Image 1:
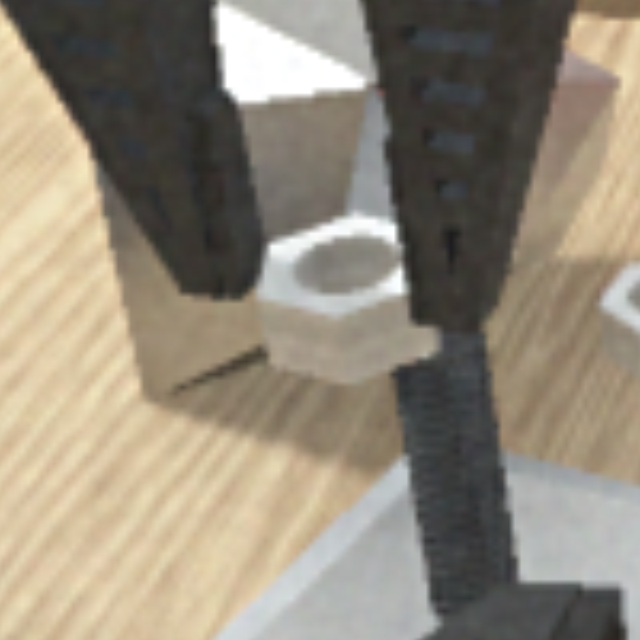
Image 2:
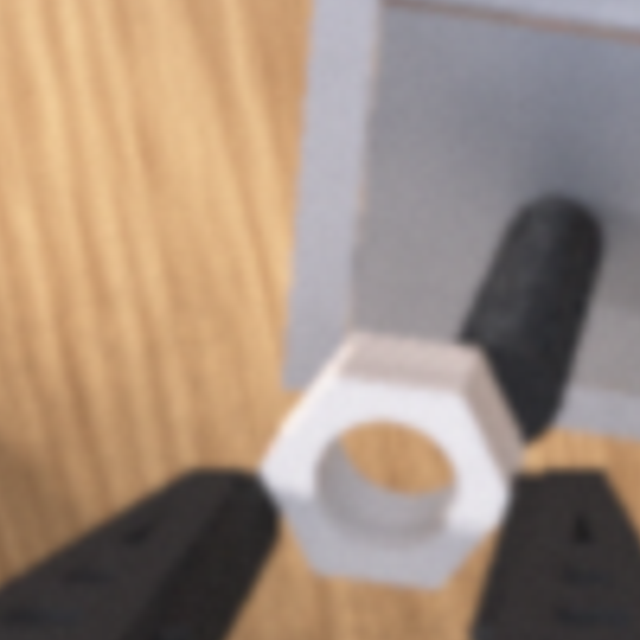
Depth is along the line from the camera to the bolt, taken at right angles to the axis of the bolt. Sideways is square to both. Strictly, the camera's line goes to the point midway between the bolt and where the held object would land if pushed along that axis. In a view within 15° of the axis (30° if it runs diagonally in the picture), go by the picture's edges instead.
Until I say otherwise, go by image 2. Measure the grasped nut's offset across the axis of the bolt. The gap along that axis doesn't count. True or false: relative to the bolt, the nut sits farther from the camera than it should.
True
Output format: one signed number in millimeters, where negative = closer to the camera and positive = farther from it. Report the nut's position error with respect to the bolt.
5
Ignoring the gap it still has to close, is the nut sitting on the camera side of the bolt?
No
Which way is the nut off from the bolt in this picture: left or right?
left
